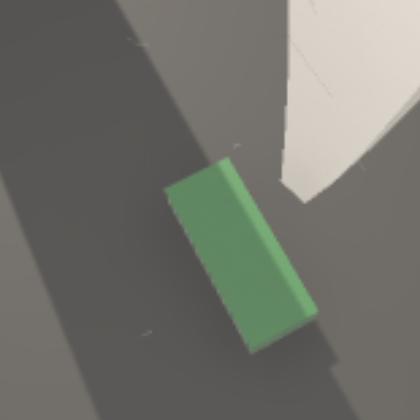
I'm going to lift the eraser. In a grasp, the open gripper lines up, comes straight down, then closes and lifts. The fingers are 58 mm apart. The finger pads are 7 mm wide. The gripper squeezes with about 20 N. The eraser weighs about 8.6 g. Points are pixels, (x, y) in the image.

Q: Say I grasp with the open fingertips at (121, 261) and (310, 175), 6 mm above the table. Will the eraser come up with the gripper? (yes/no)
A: yes
